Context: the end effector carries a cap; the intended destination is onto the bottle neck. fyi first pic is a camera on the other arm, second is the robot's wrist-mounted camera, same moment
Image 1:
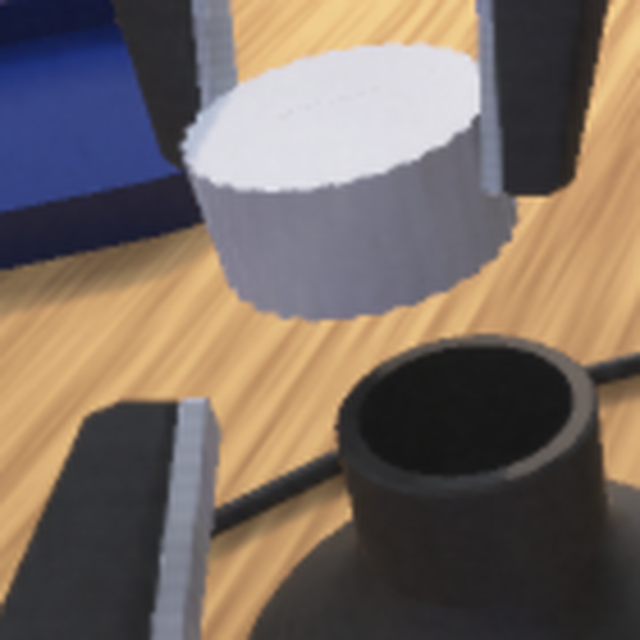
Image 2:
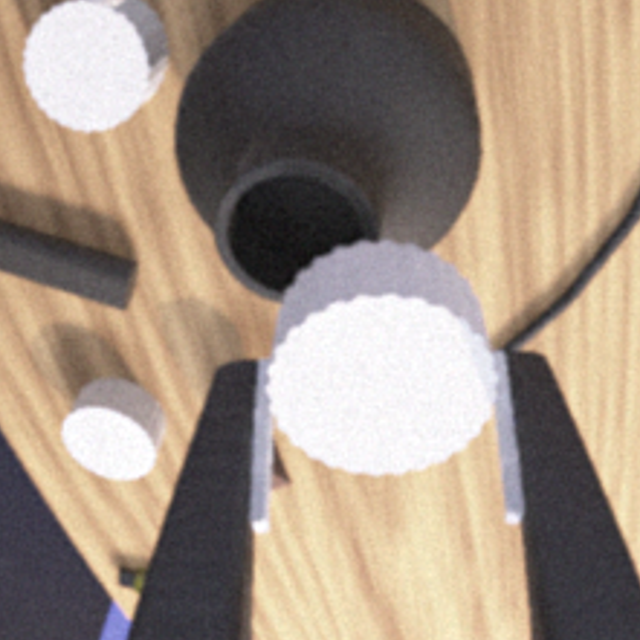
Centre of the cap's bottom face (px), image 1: [372, 237]
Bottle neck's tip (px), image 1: [465, 407]
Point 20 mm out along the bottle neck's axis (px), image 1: [443, 265]
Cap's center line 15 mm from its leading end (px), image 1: [341, 127]
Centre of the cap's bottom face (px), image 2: [380, 332]
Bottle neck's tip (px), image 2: [294, 238]
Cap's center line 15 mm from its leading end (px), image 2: [382, 385]
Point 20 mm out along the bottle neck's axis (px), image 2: [275, 297]
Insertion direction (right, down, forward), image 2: [0.04, -0.65, 0.76]
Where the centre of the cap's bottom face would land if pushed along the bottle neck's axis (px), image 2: [385, 289]
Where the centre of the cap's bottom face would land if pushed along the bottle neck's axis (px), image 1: [390, 332]
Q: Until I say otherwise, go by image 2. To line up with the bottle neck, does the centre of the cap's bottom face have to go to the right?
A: No
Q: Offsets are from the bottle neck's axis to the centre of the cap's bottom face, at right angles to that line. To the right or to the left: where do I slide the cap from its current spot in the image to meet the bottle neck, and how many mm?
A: To the left, 19 mm
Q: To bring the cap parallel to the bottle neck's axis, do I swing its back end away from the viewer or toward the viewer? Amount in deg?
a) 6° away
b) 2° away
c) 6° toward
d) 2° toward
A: b
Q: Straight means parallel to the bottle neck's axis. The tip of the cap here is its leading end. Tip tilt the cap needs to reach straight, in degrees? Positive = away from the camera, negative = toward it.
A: -2°
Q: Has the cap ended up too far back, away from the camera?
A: Yes
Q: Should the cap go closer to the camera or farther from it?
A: Closer
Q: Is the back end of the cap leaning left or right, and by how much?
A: Right, 4°
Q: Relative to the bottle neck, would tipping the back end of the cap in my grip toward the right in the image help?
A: No
